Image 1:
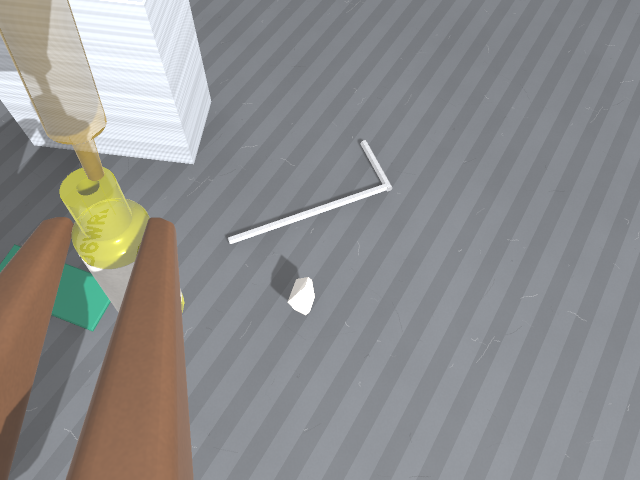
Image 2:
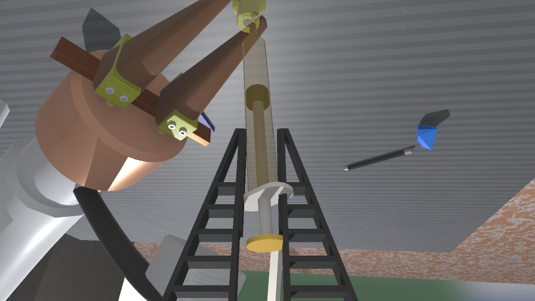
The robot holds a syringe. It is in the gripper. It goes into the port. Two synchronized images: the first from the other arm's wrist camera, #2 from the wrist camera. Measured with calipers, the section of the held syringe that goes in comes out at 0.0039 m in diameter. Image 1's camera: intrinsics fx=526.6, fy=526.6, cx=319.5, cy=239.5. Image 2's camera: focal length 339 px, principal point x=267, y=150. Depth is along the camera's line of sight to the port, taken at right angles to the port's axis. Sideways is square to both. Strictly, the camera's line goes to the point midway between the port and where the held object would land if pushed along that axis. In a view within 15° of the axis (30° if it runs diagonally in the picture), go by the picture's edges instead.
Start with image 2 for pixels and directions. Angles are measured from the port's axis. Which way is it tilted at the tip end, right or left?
left

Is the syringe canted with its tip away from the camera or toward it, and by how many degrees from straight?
Tip toward the camera, 2°

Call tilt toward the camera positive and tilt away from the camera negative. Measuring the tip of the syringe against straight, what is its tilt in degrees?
+2°

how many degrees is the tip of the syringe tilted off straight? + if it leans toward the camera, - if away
+2°

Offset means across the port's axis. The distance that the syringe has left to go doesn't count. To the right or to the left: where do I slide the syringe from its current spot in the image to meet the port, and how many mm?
To the left, 2 mm

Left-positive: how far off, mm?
-2 mm

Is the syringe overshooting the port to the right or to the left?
right
